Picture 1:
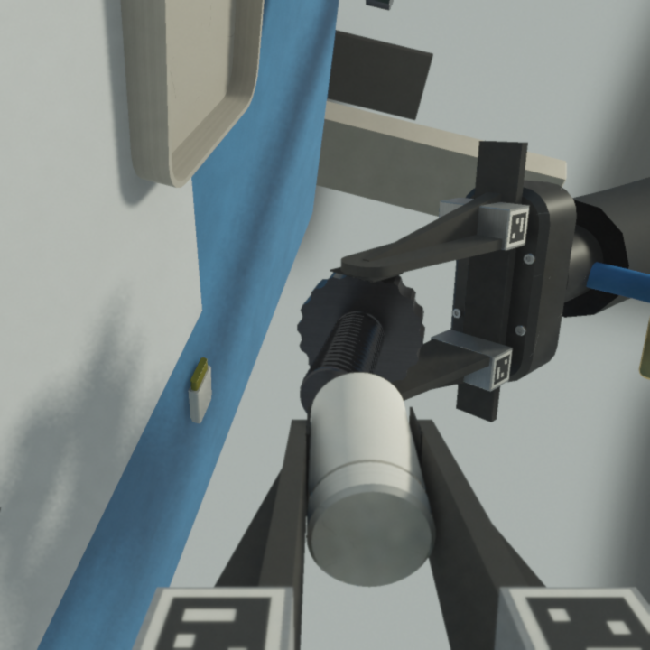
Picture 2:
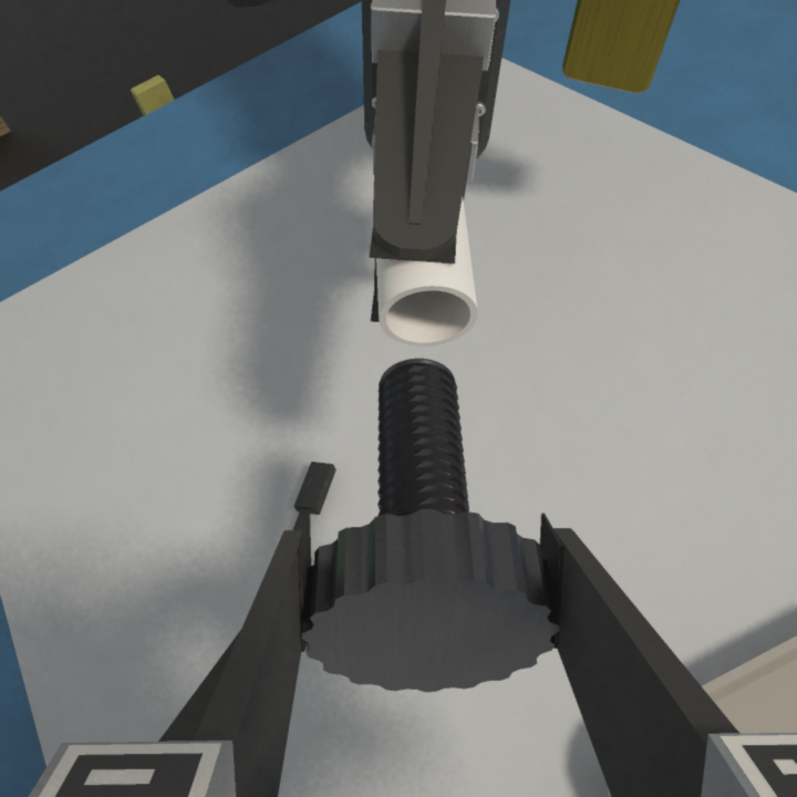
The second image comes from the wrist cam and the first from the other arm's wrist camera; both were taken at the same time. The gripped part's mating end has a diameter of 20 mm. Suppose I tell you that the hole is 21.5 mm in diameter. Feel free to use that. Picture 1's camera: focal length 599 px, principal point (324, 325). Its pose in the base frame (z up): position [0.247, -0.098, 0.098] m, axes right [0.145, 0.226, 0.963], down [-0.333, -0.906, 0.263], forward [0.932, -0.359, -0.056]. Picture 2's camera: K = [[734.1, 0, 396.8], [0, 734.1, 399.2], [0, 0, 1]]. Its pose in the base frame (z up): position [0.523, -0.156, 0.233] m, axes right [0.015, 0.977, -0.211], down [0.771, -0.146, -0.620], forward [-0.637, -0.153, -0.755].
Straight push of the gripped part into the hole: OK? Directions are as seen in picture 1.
Not yet. Tilt the gripped part's rear end 11.6 deg left and 2.7 deg closer to the camera, pivoting on its leading end. Shift the gripped part 7 mm right and 3 mm closer to the camera. Then guide it straight in.
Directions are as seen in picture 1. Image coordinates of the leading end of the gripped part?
(331, 398)
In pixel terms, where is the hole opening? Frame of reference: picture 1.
(358, 415)
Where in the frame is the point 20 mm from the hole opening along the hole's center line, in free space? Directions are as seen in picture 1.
(354, 380)
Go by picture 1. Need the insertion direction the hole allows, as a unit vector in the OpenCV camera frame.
[0.00, 0.37, -0.93]
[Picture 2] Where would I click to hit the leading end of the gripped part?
(417, 384)
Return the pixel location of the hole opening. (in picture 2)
(428, 317)
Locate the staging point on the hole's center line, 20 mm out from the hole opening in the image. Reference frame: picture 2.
(434, 384)
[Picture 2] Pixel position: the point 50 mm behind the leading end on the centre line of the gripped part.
(426, 560)
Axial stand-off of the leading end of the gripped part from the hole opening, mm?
15 mm
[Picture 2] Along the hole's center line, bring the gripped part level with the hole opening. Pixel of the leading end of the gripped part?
(413, 334)
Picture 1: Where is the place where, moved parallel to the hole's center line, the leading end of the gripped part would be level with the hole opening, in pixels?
(331, 426)
